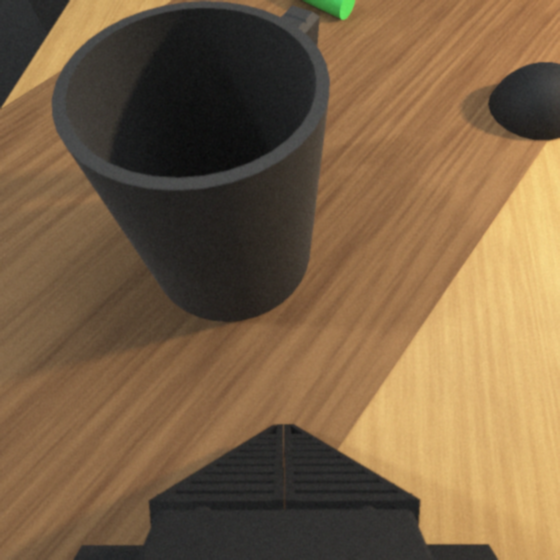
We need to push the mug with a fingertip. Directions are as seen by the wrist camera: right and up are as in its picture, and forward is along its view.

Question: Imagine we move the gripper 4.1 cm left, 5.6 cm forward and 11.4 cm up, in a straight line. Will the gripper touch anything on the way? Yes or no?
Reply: Yes

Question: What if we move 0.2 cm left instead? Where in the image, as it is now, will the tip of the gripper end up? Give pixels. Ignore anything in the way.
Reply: (277, 442)
